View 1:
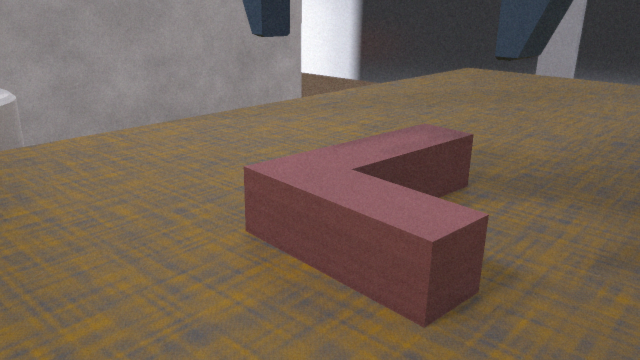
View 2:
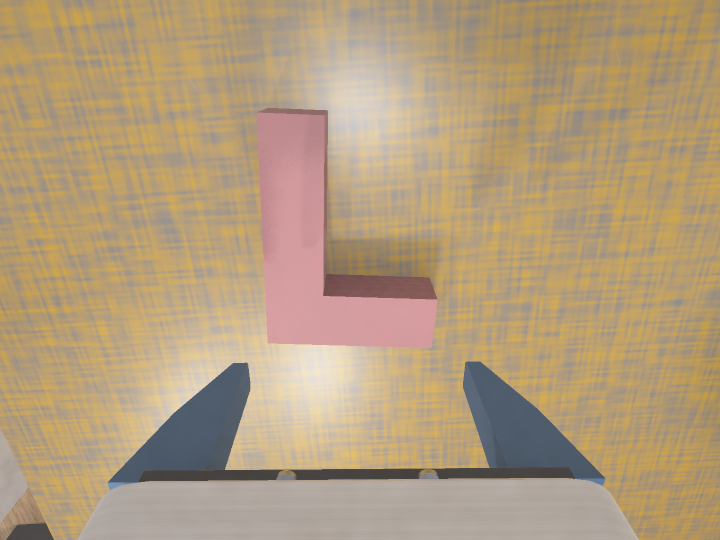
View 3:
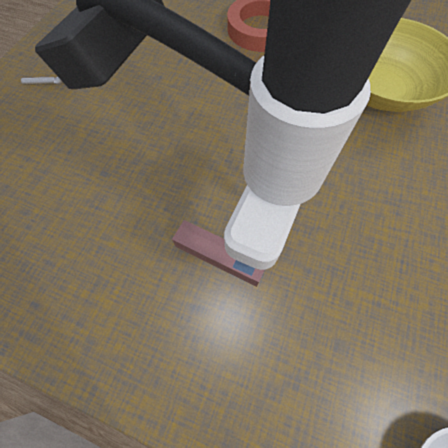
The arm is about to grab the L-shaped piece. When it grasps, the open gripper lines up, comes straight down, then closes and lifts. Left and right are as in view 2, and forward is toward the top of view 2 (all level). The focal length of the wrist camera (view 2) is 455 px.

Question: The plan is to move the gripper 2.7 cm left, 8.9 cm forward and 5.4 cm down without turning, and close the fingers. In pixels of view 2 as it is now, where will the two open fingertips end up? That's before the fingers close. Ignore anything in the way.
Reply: [188, 111] and [387, 111]

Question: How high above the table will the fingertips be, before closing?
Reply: 1.2 cm

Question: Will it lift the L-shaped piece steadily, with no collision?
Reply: Yes
